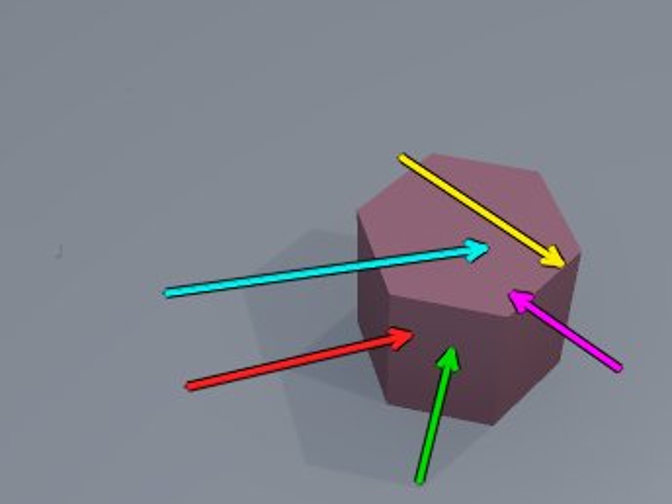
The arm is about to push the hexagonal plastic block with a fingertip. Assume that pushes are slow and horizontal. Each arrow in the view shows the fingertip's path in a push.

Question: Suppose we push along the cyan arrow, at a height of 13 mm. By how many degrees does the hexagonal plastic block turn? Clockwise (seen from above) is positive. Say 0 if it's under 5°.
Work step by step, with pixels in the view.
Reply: The push goes from (167, 293) to (484, 248).
In the view, it goes mostly right.
The center of mass is at (462, 288). Projected to the push's height, it's at (460, 304).
The push's line passes above the center of mass.
Pushing right, above the center of mass, turns it clockwise.
Answer: 27
